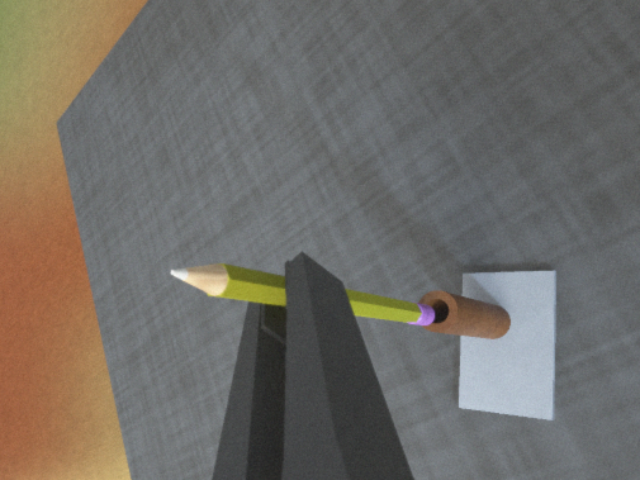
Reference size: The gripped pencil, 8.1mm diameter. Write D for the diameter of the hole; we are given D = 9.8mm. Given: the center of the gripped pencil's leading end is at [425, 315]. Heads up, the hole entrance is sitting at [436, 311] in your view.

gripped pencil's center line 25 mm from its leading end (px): [397, 310]
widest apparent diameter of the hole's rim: 25 px
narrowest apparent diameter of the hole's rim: 25 px
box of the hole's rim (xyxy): [424, 298, 449, 323]
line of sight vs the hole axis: 23°
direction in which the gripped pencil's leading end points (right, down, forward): [0.65, 0.10, 0.75]
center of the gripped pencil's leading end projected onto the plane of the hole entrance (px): [430, 316]

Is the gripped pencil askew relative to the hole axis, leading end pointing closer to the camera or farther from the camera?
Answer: farther

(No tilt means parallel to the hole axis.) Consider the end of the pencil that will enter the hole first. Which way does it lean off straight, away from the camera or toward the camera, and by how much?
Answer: Away from the camera, 3°

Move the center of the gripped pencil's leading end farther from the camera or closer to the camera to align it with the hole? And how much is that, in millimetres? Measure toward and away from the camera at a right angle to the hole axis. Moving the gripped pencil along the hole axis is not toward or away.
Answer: 2 mm closer

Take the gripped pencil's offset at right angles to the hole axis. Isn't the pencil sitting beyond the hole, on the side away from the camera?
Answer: Yes
